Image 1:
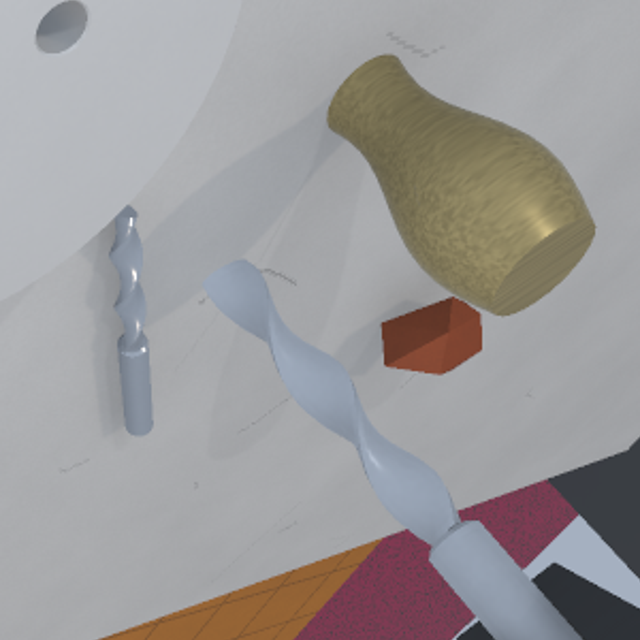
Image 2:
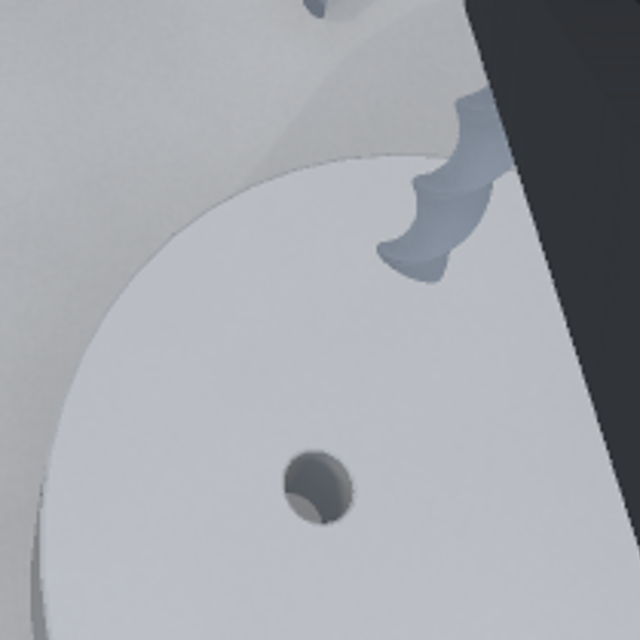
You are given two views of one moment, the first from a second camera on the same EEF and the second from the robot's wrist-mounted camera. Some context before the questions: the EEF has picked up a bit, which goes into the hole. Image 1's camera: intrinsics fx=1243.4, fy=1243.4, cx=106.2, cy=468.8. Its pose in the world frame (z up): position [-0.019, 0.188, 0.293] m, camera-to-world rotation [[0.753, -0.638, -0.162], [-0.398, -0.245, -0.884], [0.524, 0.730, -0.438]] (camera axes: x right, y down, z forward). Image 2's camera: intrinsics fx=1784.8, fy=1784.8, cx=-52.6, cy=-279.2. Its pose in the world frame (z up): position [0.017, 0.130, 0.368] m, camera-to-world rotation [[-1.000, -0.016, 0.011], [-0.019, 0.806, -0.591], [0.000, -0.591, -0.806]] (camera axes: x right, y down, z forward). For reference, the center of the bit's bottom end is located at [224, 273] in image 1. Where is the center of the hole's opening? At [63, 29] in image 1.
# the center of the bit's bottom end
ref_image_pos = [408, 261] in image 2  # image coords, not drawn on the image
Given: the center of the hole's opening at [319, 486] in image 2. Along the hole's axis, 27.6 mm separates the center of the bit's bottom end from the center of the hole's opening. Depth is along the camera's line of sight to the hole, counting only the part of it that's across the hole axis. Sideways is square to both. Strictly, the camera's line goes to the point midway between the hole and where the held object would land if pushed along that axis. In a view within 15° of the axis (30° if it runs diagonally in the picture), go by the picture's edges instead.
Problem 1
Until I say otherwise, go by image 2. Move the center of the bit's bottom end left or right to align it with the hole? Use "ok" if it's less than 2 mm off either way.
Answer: left

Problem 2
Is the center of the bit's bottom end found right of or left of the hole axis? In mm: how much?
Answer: right, 3.6 mm

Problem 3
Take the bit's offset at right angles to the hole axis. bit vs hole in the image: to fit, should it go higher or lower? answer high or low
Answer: low

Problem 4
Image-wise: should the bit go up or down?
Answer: Down

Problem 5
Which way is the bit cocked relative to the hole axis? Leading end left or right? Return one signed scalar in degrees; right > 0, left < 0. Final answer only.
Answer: 0.0

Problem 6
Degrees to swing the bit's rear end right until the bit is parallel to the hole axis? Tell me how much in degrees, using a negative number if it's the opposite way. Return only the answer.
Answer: 0.0
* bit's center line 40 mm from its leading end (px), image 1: [494, 587]
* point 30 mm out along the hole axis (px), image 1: [233, 221]
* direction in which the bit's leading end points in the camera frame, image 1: [-0.52, -0.73, 0.44]
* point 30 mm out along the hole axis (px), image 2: [387, 385]
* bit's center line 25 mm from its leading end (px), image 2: [487, 131]
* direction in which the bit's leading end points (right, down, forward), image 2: [0.00, 0.59, 0.81]
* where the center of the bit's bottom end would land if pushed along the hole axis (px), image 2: [345, 367]
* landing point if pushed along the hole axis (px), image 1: [79, 103]
